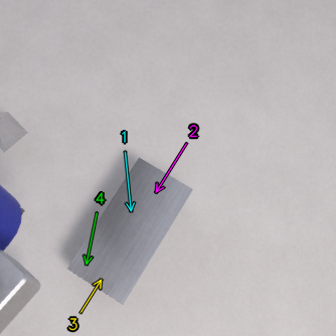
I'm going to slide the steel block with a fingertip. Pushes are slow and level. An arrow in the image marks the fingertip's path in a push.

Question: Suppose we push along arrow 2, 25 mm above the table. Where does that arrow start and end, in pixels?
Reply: From [186, 143] to [156, 192]

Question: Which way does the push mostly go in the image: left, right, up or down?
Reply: down

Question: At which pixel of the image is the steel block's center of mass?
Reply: [130, 232]

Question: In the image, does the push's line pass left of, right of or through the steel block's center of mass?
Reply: Through it

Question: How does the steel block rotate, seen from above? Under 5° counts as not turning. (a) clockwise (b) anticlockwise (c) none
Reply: c
